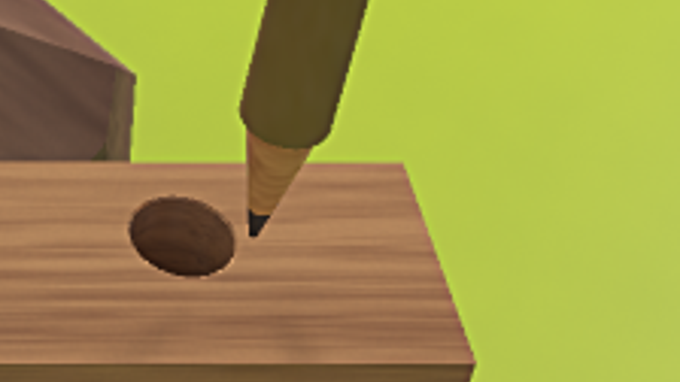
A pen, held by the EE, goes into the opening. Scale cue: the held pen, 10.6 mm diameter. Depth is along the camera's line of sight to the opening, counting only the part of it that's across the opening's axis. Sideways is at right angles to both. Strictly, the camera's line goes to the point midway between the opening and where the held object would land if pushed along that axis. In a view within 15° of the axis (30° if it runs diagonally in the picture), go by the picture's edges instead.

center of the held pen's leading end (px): (253,234)
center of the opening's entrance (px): (182,236)
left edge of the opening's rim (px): (130,222)
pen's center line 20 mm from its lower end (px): (285,114)
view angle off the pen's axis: 45.7°
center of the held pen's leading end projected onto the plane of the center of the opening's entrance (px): (245,265)
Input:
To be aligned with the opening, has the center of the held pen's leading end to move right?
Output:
no
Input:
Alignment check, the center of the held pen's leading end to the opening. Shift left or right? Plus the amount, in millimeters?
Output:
left, 7.9 mm
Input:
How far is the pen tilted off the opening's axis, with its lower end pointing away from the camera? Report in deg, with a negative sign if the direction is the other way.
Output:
-0.4
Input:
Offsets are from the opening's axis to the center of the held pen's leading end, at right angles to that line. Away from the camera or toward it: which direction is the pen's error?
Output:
Toward the camera.
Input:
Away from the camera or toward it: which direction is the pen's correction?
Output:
Away from the camera.
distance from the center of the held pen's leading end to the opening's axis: 8.2 mm
